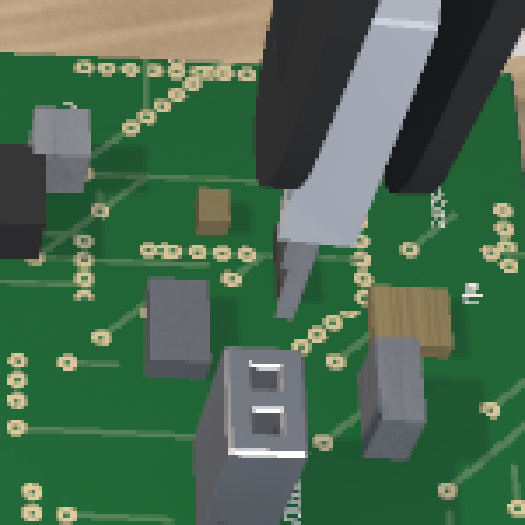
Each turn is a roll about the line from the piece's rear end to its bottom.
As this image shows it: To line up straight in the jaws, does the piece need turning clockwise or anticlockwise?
Anticlockwise
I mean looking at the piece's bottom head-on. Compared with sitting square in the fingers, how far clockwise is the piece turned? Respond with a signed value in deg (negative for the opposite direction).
-7
